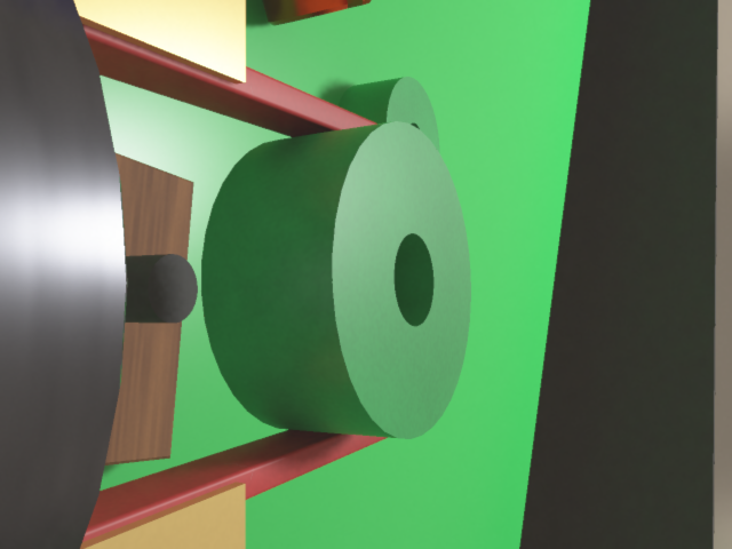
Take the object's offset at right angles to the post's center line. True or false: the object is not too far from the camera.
False
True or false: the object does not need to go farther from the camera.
True
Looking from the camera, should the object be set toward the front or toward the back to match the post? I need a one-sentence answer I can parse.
It should be set toward the front.
